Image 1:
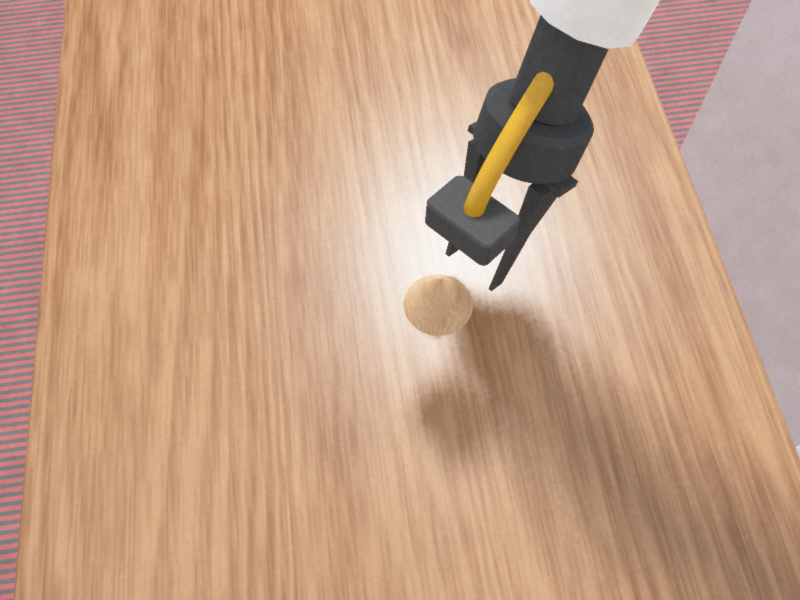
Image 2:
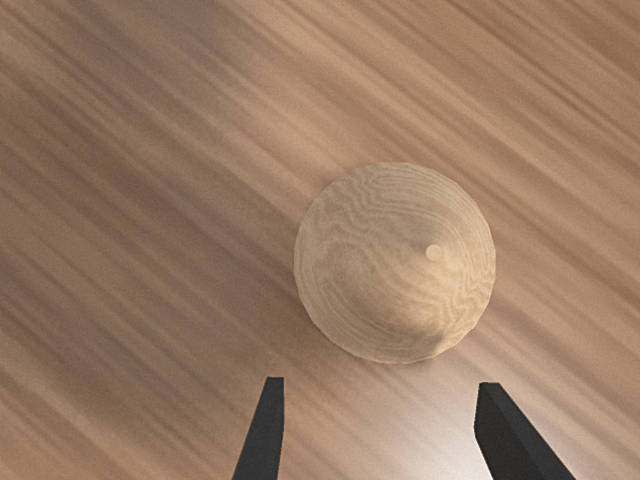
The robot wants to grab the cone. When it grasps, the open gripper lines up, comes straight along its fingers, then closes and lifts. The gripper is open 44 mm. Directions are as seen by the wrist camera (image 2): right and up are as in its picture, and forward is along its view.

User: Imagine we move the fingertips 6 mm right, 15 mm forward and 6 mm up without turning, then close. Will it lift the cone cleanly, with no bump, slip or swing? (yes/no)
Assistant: no

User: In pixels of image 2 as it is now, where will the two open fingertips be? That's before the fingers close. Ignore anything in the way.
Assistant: (311, 357) and (479, 361)

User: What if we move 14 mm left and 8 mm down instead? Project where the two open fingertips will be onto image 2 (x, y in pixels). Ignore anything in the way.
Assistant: (223, 433) and (415, 439)
